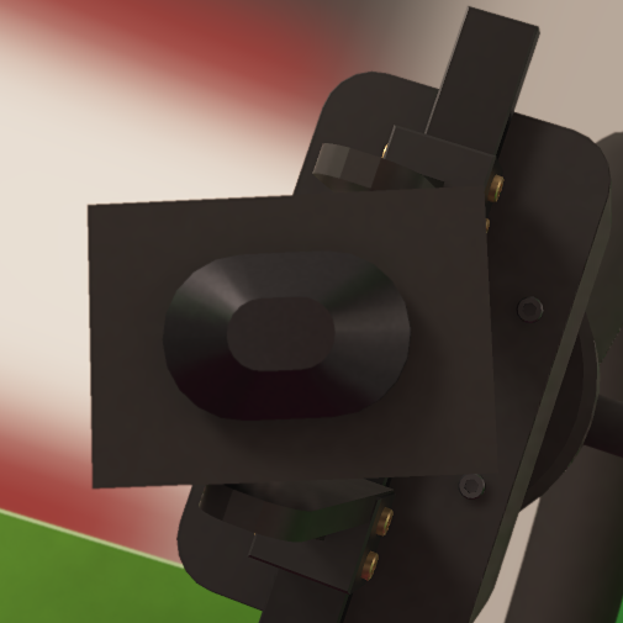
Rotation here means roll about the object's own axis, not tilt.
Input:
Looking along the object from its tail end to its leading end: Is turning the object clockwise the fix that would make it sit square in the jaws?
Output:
no
